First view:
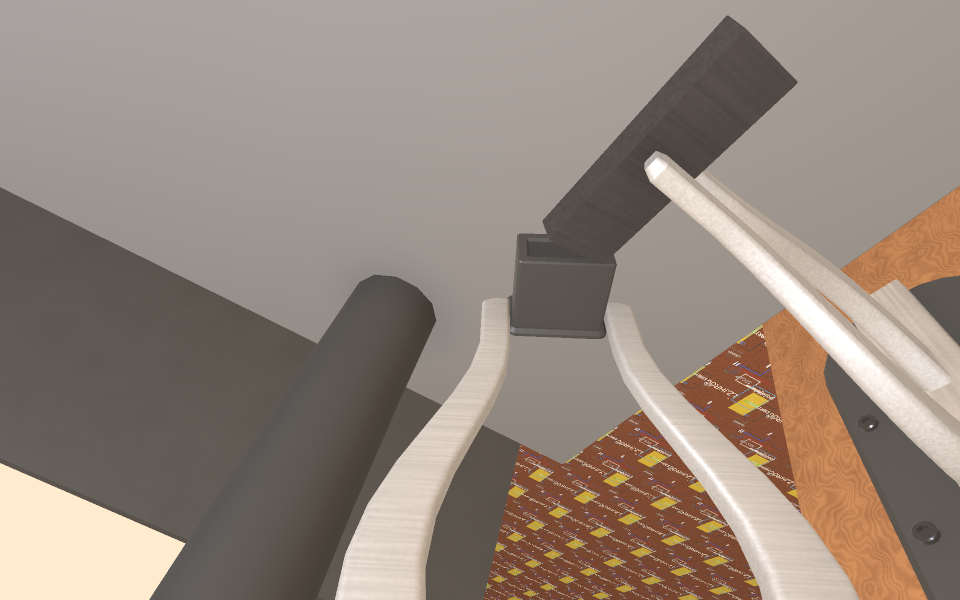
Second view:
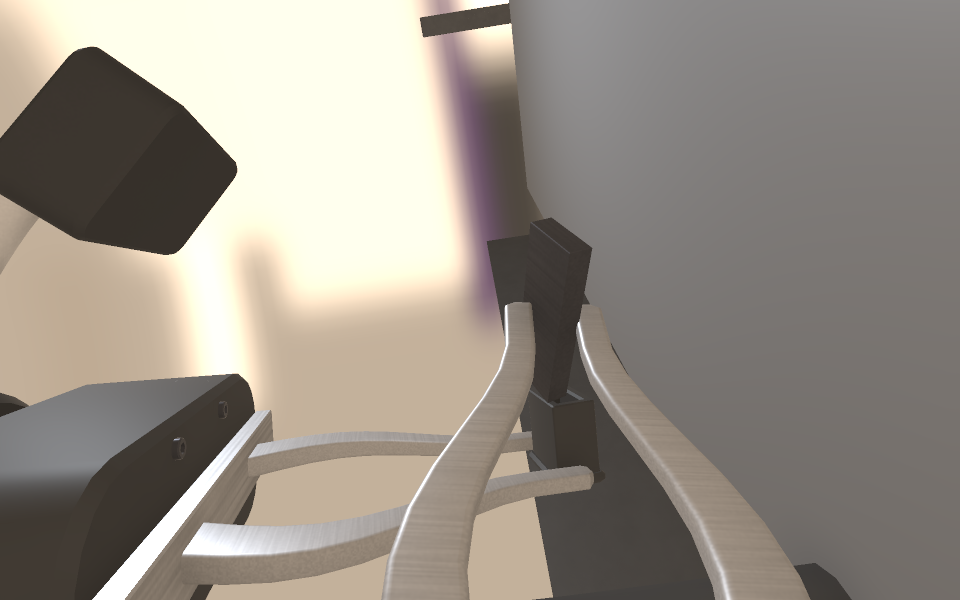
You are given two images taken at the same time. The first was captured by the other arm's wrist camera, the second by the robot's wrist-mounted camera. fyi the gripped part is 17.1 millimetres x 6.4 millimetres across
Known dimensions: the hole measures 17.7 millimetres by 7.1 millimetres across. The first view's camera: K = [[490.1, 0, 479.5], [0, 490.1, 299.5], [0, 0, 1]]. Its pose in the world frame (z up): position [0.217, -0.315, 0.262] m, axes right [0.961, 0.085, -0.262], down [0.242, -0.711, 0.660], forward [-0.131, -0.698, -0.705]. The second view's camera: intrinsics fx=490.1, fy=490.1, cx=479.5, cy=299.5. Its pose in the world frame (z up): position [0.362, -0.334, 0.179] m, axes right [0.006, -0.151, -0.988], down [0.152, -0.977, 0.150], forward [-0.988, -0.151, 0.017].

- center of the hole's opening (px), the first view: [565, 248]
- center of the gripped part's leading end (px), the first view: [572, 243]
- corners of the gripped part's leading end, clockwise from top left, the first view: [541, 221], [594, 246], [602, 265], [548, 240]
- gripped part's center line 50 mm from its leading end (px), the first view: [762, 50]
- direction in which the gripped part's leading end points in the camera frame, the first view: [-0.56, 0.61, 0.56]
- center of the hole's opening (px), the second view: [558, 393]
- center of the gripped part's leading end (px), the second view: [541, 380]
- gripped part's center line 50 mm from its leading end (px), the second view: [560, 234]
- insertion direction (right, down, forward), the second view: [0.10, 0.99, 0.07]
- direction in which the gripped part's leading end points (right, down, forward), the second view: [-0.02, 0.81, 0.59]
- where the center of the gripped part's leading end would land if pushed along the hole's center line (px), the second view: [542, 396]
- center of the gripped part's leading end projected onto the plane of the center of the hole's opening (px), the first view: [569, 261]
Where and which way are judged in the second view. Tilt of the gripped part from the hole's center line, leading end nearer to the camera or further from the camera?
further
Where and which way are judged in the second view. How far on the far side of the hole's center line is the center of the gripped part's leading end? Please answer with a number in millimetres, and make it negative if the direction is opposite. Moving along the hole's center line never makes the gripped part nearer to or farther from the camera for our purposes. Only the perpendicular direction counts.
-2.3
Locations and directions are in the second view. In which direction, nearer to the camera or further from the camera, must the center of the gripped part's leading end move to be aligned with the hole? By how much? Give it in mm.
further, 2.3 mm
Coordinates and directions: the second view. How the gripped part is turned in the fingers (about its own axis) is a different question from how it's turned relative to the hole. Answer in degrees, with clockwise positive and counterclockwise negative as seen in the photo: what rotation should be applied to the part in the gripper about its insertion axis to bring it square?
+29°
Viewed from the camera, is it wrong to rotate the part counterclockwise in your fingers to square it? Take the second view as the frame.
Yes
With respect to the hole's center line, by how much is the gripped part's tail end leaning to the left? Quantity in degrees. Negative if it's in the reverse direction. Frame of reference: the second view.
-9
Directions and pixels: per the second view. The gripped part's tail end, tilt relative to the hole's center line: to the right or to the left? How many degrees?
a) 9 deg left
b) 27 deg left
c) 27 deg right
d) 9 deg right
d
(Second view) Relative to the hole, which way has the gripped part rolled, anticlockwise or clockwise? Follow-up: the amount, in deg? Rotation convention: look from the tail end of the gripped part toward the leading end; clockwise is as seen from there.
anticlockwise, 13 deg
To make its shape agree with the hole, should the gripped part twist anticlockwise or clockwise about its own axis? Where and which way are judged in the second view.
clockwise
